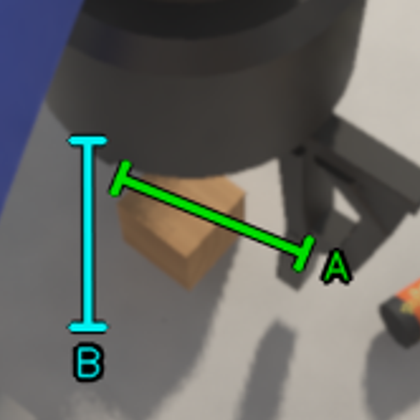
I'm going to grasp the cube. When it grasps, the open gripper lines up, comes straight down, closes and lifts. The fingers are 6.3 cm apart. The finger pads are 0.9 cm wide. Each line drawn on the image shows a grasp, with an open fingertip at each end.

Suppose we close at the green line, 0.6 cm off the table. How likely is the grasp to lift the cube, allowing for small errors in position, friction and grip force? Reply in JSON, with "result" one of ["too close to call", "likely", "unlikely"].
{"result": "likely"}
